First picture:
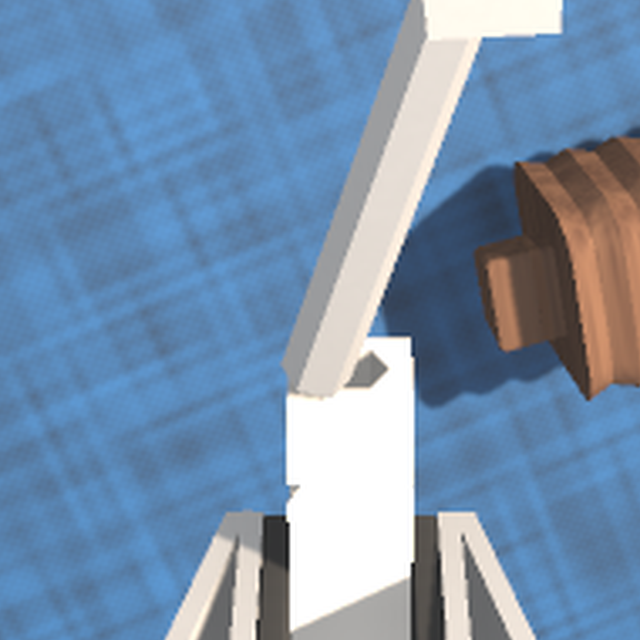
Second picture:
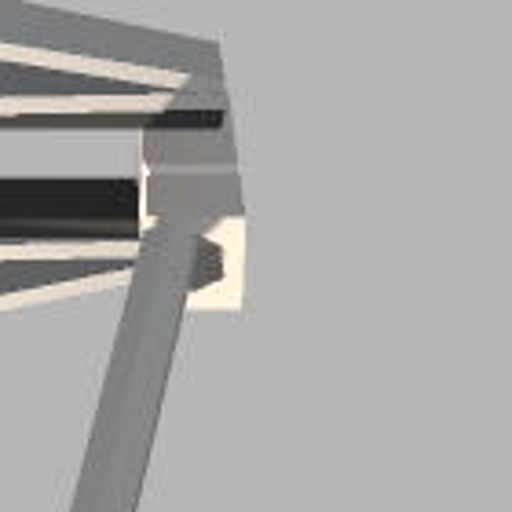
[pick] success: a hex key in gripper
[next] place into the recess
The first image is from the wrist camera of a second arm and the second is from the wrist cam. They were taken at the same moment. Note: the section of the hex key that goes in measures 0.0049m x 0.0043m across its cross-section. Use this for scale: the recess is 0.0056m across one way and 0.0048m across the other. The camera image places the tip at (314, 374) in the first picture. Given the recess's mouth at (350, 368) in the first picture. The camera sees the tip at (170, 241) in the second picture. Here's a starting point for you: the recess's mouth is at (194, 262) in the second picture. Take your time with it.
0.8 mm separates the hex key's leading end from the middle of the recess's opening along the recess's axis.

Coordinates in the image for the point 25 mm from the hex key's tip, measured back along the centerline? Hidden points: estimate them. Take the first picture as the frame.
(416, 98)
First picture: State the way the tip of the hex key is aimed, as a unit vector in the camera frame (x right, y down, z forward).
[-0.25, 0.79, 0.56]
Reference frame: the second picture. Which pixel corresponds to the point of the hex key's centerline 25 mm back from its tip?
(108, 491)
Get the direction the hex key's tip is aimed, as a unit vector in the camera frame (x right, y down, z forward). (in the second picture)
[0.24, -0.63, 0.74]
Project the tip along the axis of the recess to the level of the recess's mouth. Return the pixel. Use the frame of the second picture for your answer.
(170, 236)
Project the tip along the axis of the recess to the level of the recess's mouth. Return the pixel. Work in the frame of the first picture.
(314, 384)
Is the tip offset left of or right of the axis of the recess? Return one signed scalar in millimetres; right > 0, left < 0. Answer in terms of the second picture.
-1.7
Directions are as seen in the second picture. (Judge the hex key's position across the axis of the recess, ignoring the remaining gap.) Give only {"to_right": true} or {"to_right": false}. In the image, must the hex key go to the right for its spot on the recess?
{"to_right": true}
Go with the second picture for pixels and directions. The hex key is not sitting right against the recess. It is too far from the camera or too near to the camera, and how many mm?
Too near to the camera, by 2.7 mm.
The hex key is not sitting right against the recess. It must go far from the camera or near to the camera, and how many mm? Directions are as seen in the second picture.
Far from the camera, by 2.7 mm.
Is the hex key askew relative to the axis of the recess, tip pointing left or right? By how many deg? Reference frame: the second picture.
Right, 14 deg
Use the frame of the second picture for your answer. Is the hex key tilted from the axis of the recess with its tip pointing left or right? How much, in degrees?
Right, 14 deg
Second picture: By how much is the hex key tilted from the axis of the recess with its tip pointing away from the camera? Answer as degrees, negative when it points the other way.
-14
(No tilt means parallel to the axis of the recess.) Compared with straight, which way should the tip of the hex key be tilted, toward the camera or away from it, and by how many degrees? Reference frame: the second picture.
Away from the camera, 14°
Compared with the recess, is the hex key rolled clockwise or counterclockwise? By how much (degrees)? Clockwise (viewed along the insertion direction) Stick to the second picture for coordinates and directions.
0 deg
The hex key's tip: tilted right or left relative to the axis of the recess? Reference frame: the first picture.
Left
